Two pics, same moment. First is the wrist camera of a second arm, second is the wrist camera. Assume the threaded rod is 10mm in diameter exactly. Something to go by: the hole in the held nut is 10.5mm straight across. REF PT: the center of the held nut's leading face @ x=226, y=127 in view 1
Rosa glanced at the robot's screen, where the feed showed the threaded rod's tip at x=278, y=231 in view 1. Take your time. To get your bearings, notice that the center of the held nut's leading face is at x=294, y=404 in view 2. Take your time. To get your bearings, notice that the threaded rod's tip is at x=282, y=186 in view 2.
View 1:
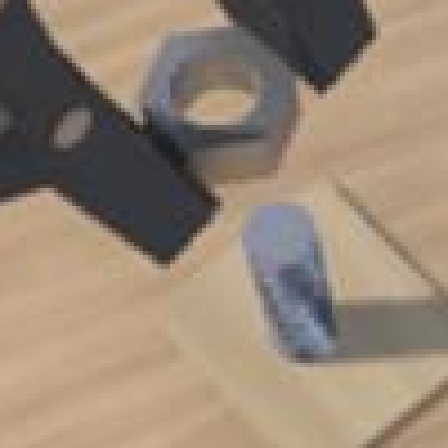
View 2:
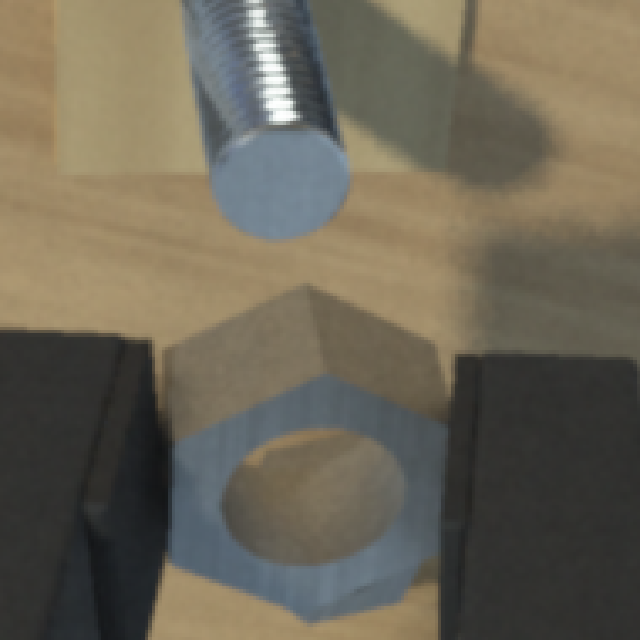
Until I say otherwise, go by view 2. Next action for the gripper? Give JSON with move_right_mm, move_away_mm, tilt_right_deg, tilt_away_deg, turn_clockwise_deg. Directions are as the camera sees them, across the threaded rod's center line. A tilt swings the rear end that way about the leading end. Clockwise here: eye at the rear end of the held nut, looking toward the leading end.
{"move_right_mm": 2.0, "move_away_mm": 2.1, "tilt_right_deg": 0, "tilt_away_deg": 0, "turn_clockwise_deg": 0}
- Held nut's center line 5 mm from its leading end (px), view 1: x=220, y=103
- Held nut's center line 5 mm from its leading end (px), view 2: x=305, y=458
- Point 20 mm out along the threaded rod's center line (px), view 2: x=320, y=365
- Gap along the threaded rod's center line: 25.7 mm
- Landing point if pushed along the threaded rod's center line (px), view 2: x=248, y=166
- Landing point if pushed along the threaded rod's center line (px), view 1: x=256, y=234
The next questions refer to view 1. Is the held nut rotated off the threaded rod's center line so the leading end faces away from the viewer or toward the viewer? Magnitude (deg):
0°
